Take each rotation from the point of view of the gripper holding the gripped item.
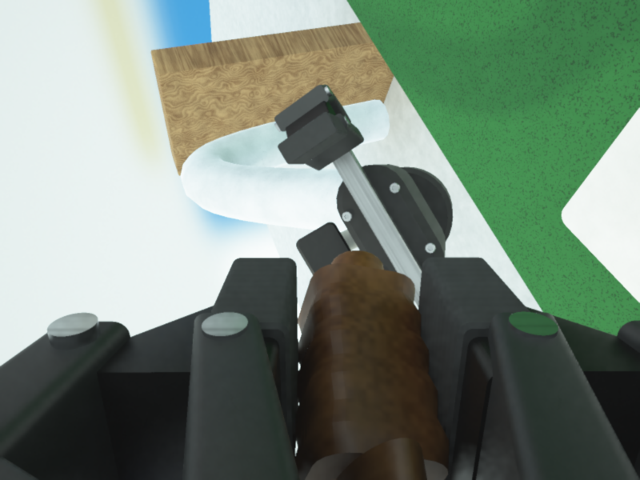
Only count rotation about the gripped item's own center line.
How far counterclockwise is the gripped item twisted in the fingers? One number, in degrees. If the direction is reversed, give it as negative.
-13
